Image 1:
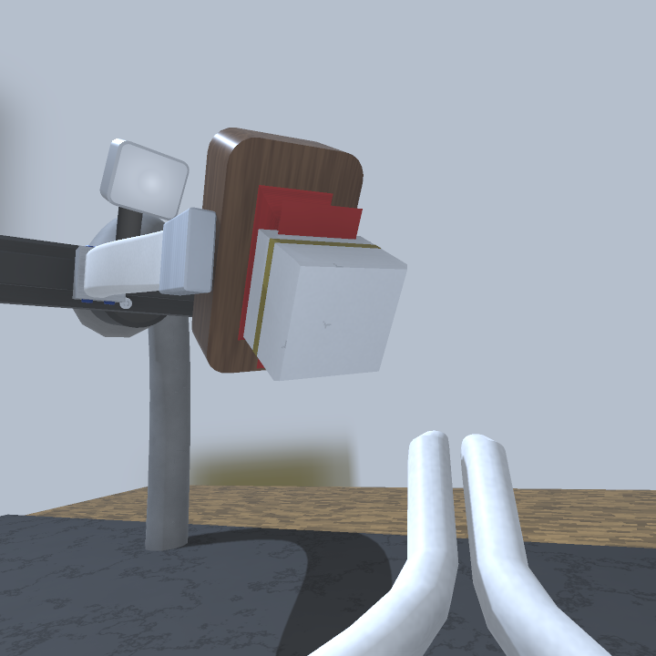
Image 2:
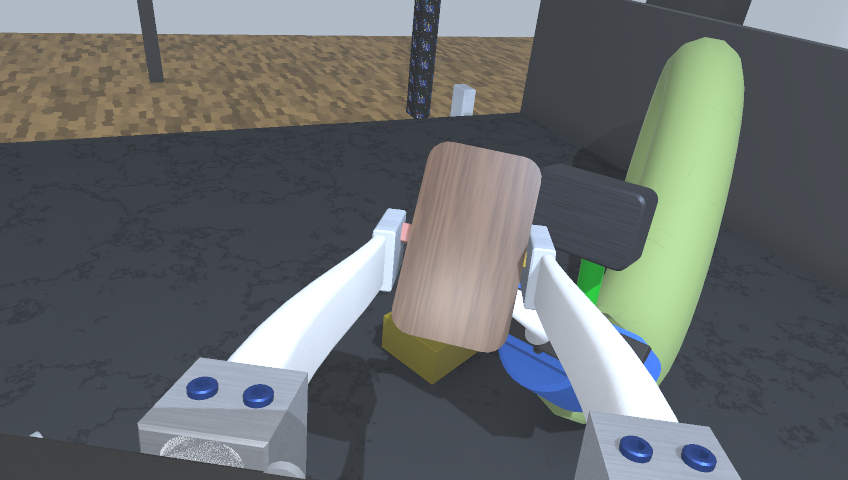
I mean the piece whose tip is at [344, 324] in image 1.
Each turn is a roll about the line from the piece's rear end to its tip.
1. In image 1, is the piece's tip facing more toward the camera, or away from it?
Toward
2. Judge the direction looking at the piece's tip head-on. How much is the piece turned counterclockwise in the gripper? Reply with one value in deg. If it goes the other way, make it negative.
6.1
